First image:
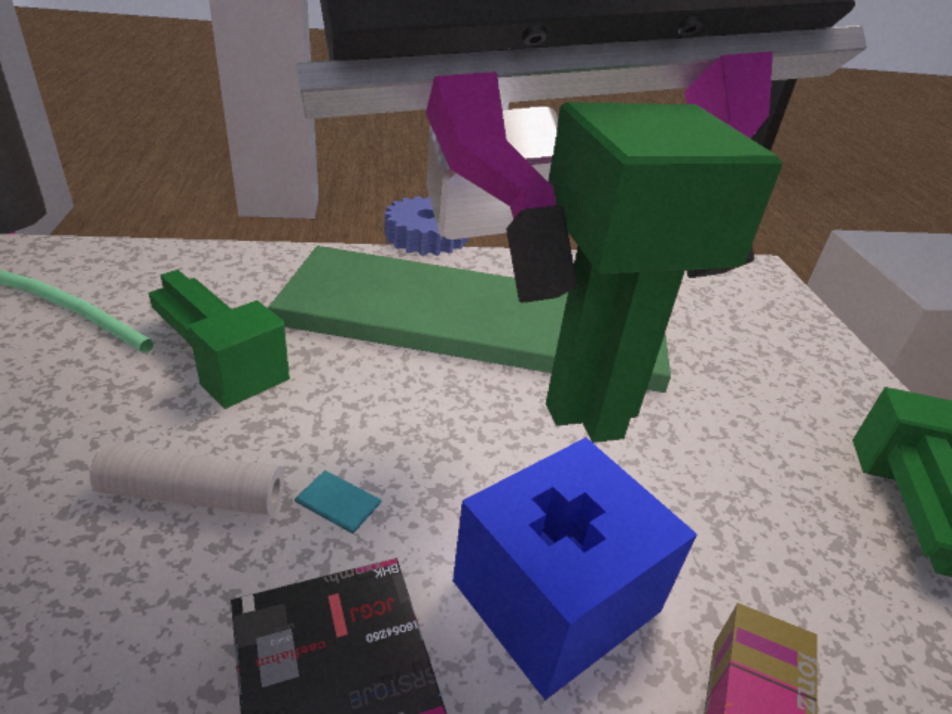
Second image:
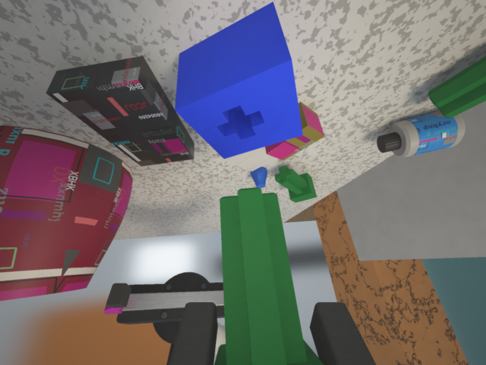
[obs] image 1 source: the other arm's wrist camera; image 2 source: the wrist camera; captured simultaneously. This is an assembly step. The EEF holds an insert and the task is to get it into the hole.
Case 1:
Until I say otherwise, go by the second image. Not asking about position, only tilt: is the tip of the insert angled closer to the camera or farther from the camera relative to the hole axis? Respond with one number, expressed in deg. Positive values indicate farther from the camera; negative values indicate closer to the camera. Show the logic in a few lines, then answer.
If it were straight, the insert would be seen about 71° from end-on
It's seen about 71° from end-on
Its back end leans 71 - 71 = 0°
Answer: 0

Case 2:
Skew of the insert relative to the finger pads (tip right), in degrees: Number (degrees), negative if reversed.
-5

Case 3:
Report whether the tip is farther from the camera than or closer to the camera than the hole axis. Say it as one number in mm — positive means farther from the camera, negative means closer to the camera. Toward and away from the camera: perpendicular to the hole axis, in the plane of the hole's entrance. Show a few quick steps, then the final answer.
The second image: tip at (247, 197), hole at (240, 124)
The first image: tip at (590, 414), hole at (567, 518)
Let g be the gap along the axis, d the offset away from the second image's camera, and s the offset to the right in the second image
s ≈ -0.4 mm
In the second image it looks 28.1 mm out along the axis: 0.75 g + 0.66 d = 28.1
In the first image it looks 26.5 mm out along the axis: 0.66 g - 0.61 d + 0.45 s = 26.5
Solving: g = 38.9 mm, d = -1.6 mm
Answer: -1.6

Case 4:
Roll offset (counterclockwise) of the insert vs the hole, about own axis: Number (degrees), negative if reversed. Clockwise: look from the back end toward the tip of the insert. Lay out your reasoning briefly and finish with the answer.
Across its tip, its midline runs from (223, 199) to (271, 195)
Matched to the hole, that would run from (226, 201) to (271, 191)
So it's rolled about 23° clockwise
Answer: -23

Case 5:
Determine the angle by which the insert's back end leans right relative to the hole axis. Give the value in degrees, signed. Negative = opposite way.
0

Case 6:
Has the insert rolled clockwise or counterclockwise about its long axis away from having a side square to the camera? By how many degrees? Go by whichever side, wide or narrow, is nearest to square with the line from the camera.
4° clockwise

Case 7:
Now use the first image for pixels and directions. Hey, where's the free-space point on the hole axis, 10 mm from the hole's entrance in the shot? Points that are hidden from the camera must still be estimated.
(574, 495)

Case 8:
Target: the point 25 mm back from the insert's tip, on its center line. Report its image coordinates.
(611, 334)

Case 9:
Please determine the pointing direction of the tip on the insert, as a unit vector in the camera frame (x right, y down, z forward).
[-0.09, 0.79, 0.60]

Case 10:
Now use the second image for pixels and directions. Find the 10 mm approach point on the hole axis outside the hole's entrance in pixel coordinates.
(242, 141)

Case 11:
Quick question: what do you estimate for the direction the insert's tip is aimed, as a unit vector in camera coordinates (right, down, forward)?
[-0.09, -0.91, 0.40]

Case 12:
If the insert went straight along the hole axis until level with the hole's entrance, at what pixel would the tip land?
(239, 122)

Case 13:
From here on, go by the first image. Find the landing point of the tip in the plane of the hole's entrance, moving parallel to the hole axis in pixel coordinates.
(564, 513)
